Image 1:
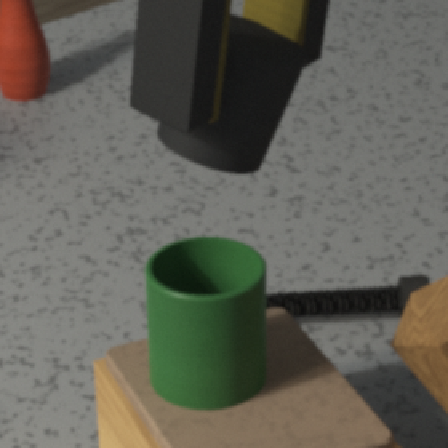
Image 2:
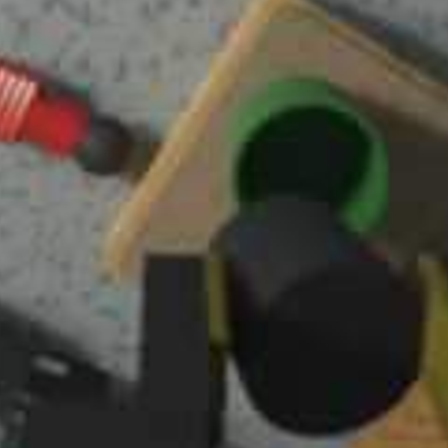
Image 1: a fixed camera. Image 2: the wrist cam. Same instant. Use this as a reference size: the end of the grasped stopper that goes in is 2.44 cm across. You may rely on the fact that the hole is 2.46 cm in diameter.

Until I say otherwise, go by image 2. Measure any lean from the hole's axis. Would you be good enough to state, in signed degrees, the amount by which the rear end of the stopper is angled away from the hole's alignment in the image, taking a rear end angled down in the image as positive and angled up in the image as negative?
+12°

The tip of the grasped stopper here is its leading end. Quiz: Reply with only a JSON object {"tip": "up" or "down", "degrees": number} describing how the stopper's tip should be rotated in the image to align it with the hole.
{"tip": "down", "degrees": 12}

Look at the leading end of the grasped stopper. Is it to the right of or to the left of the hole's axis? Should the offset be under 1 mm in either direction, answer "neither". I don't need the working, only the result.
Left

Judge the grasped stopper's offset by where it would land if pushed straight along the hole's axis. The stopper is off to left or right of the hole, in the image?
Left

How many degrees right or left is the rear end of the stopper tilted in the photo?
16° right.

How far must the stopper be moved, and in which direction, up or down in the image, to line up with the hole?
6.3 mm up
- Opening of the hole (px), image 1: (205, 266)
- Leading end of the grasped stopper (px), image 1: (209, 148)
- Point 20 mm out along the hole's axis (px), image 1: (204, 187)
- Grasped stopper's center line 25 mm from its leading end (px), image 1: (247, 37)
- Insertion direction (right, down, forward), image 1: [-0.01, 0.83, 0.56]
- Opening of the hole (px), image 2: (310, 178)
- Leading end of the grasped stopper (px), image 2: (277, 267)
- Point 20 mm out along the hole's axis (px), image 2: (317, 204)
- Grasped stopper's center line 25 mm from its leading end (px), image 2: (336, 352)
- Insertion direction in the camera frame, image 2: [0.04, -0.26, 0.96]
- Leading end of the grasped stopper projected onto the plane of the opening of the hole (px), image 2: (270, 214)
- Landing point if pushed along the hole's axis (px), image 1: (212, 287)

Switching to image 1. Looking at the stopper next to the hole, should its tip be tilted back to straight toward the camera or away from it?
Its tip should be tilted back away from the camera.

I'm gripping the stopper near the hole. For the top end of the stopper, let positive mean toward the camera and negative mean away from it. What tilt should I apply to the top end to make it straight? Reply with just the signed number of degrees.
6

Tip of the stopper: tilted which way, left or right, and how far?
19° to the left
